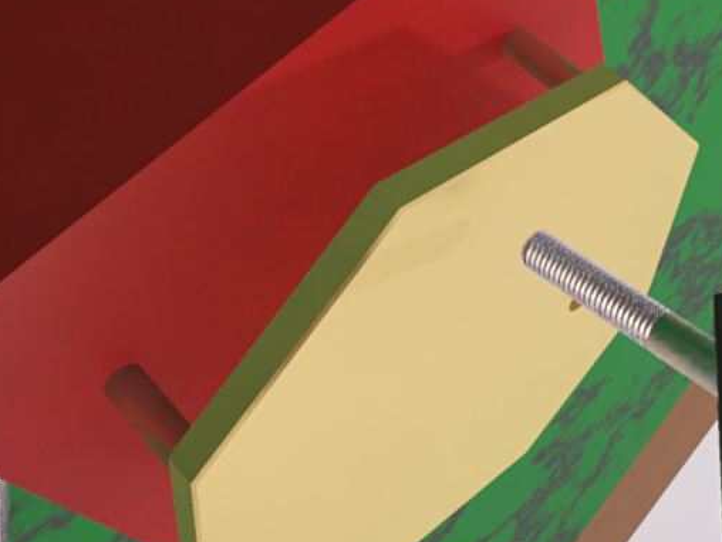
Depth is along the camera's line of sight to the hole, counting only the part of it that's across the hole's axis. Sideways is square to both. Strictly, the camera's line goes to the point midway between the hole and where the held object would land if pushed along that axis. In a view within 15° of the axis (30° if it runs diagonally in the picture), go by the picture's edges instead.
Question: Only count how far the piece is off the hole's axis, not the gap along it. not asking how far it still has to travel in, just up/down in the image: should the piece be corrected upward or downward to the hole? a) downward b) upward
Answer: a
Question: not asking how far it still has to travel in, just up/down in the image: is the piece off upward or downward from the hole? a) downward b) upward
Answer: b
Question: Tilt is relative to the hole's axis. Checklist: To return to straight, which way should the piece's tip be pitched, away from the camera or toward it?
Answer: The tip should be pitched 12° toward the camera.
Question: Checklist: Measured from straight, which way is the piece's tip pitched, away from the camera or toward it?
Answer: The tip is pitched 12° away from the camera.
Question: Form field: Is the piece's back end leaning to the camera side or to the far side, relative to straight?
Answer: The back end leans 12° to the camera side.
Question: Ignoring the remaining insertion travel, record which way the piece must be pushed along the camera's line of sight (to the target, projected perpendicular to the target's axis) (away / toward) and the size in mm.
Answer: Away, 43.8 mm
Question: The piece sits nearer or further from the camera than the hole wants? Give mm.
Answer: Nearer, 43.8 mm.
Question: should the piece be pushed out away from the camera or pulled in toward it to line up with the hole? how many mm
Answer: pushed out away from the camera, 43.8 mm
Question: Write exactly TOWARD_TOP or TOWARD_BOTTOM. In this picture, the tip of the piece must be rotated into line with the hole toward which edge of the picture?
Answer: TOWARD_TOP
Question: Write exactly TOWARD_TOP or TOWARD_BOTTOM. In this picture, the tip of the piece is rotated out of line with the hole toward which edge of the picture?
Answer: TOWARD_BOTTOM
